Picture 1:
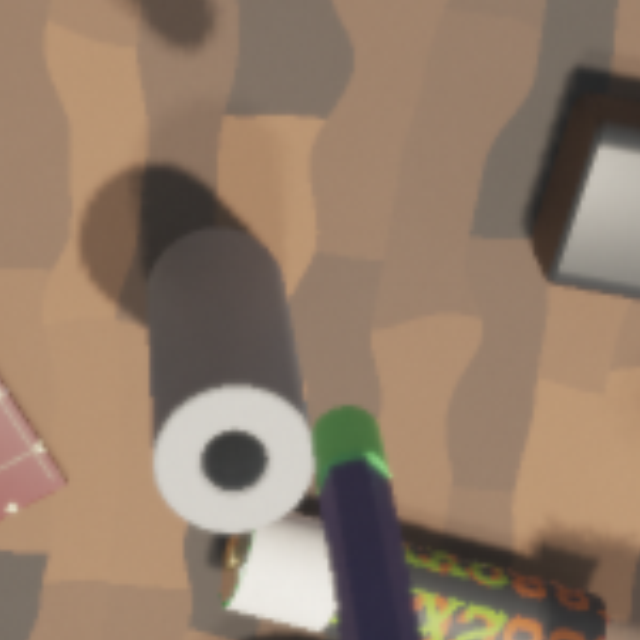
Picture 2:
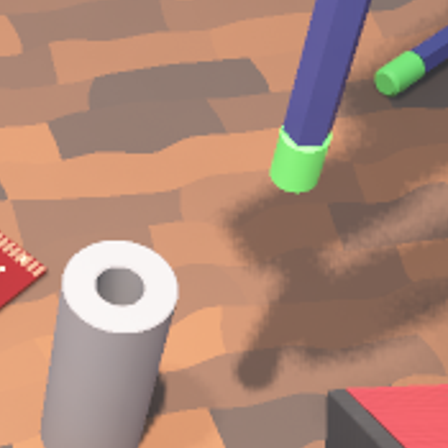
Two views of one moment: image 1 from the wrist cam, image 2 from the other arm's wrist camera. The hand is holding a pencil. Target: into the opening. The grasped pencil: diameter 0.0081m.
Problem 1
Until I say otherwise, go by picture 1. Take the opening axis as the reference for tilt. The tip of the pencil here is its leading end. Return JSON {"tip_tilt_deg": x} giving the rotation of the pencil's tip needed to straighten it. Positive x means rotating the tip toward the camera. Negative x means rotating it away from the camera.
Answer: {"tip_tilt_deg": -2}
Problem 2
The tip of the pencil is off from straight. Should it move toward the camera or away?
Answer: away
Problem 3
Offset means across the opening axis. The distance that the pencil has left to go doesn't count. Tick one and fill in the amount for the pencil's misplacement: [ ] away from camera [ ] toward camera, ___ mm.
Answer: Toward camera, 20.4 mm
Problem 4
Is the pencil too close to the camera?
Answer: Yes.
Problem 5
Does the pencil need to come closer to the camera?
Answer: No.
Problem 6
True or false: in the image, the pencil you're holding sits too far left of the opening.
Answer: False
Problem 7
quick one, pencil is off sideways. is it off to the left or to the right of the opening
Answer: to the right
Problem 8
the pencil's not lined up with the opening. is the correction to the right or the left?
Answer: to the left
